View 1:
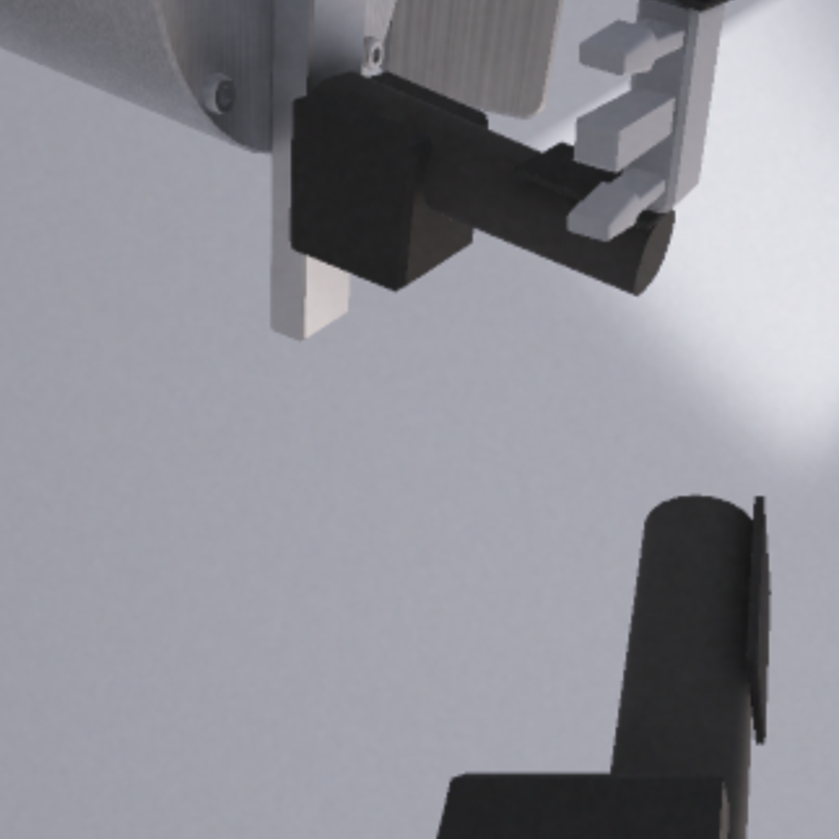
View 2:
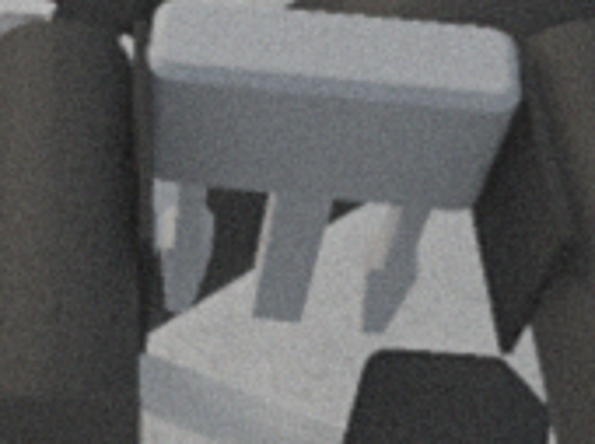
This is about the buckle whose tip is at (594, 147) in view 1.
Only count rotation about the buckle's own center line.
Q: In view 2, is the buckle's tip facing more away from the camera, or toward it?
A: away
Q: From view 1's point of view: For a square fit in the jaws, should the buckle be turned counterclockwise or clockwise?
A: clockwise
